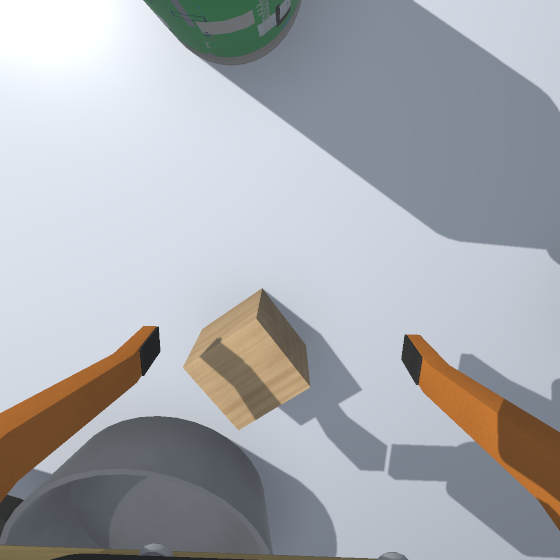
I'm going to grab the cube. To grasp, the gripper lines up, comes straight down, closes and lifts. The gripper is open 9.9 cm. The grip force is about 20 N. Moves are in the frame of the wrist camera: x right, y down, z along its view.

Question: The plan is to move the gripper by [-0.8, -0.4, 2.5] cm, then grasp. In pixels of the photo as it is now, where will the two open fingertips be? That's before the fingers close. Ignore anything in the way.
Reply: [160, 323] and [368, 329]

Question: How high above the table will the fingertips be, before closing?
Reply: 4.1 cm

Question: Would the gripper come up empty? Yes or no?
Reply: Yes
